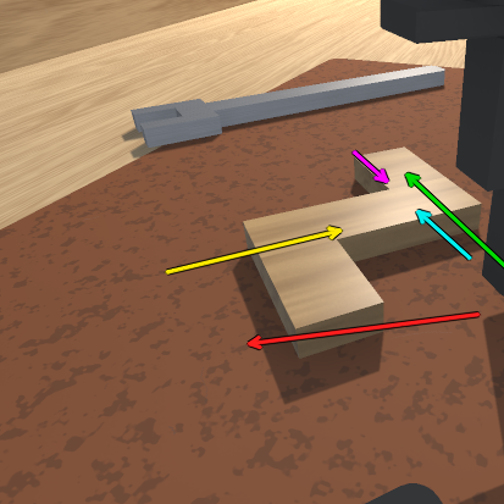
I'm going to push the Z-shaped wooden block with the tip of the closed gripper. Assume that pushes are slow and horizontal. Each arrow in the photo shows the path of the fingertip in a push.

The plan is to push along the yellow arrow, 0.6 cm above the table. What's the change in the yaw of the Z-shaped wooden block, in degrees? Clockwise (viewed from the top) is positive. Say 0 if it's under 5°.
0
